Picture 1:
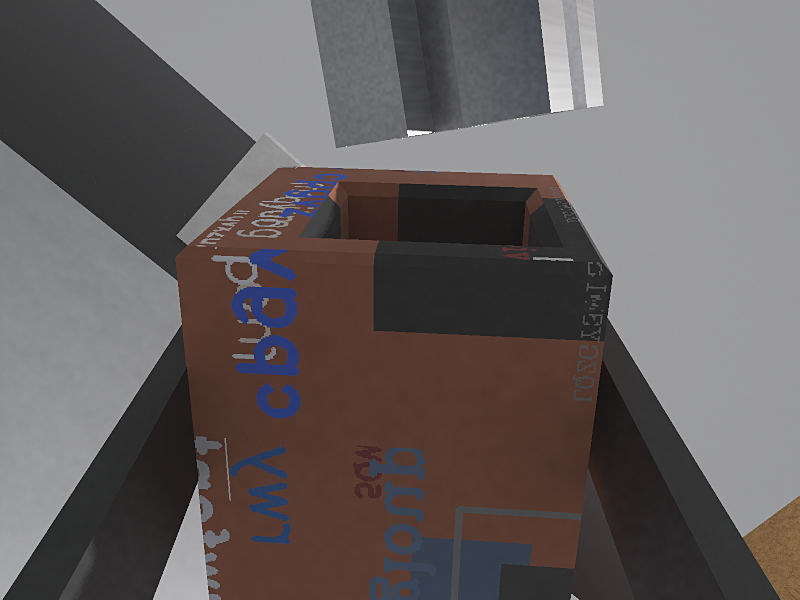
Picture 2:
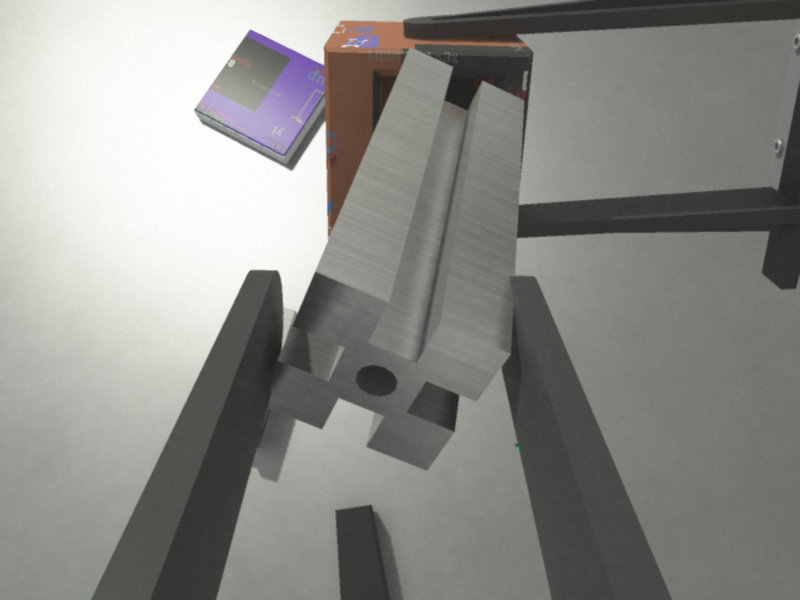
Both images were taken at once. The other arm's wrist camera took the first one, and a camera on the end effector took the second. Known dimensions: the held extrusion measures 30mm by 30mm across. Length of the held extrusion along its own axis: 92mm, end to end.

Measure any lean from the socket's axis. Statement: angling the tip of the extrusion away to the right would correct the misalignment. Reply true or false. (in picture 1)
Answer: false
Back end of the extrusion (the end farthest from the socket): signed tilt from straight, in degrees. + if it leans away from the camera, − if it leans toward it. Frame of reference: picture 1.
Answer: 8.6°
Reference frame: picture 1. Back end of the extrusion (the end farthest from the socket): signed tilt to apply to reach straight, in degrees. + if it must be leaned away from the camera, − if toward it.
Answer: -8.6°
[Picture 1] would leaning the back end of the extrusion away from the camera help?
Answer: no
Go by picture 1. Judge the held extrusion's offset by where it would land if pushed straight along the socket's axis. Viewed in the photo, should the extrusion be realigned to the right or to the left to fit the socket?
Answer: Left
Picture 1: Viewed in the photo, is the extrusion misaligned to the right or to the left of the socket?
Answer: Right
